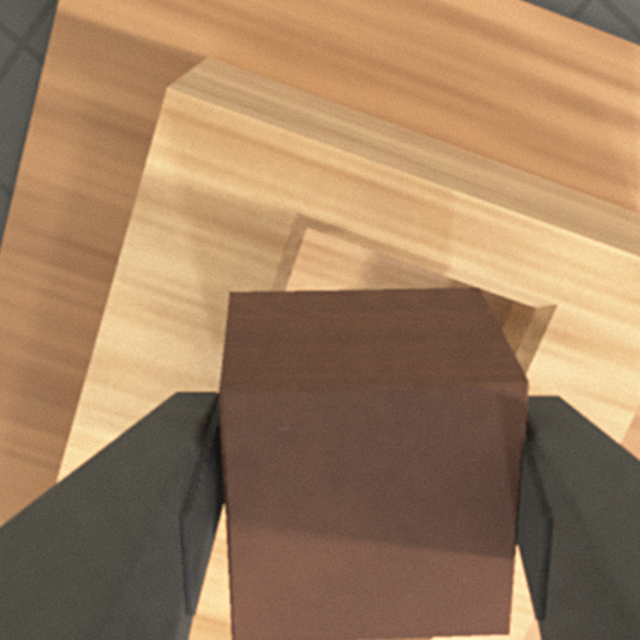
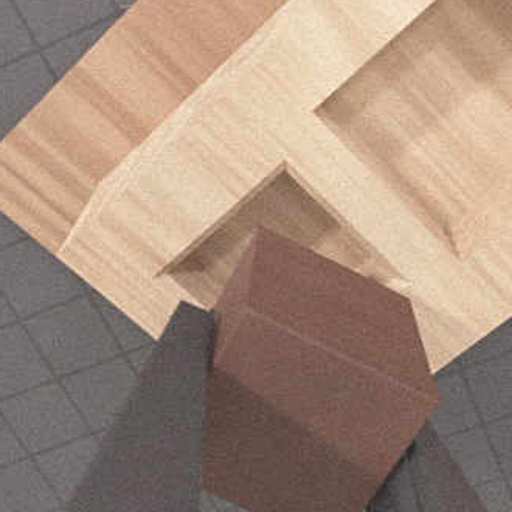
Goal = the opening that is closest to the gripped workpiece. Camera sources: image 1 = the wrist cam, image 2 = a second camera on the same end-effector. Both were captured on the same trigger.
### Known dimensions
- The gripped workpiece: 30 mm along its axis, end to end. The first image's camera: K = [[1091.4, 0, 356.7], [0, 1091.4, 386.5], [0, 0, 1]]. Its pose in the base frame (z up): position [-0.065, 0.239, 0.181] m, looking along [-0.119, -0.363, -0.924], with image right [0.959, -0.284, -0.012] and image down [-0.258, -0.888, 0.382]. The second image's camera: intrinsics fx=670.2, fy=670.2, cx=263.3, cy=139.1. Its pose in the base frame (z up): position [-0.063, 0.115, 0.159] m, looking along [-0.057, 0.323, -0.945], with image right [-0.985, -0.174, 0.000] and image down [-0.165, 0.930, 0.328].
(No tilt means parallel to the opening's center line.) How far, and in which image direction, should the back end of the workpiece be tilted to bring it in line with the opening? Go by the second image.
3° to the right

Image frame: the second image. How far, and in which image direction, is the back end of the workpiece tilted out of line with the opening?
3° to the left

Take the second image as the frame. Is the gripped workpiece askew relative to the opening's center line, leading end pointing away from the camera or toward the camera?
away

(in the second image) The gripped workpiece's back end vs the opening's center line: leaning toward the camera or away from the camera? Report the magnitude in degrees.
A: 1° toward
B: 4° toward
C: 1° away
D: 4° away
B

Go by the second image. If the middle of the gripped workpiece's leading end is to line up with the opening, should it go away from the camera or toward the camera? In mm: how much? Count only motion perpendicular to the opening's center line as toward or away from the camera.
toward, 3.2 mm

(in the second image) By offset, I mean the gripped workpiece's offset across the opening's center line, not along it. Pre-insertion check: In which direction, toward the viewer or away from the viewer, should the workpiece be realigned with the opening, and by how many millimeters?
Toward the viewer, 3.2 mm

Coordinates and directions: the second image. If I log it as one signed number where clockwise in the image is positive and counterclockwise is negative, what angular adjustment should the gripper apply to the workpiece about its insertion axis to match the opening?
19°

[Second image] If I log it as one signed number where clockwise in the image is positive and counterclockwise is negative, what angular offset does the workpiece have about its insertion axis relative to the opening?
-19°

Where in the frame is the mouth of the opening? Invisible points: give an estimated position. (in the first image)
x=381, y=380

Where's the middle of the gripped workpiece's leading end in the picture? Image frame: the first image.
x=354, y=401

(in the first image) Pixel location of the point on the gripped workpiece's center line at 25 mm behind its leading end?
x=370, y=499

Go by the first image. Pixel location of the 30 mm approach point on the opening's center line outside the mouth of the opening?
x=383, y=480

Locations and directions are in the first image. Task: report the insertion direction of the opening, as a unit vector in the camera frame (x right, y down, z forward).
[0.01, -0.38, 0.92]

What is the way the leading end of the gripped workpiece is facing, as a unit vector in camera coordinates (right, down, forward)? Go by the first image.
[-0.07, -0.41, 0.91]

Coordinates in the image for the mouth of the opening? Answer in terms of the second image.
x=281, y=280

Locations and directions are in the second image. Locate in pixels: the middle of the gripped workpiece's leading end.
x=295, y=326

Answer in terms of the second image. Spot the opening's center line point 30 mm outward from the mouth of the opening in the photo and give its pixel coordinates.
x=285, y=380

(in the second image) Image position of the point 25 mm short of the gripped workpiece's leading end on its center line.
x=293, y=415

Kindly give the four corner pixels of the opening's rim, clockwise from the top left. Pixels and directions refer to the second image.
x=165, y=279, x=284, y=173, x=397, y=282, x=278, y=377

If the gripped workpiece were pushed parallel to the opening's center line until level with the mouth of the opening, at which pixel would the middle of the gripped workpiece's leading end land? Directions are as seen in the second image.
x=293, y=293

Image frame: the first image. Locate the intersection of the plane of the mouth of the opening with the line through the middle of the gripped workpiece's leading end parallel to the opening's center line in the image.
x=355, y=369

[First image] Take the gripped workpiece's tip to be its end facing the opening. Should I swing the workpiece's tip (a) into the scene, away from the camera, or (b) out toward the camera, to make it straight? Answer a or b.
a

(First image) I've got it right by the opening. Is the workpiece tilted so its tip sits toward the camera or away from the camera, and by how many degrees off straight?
Tip toward the camera, 2°
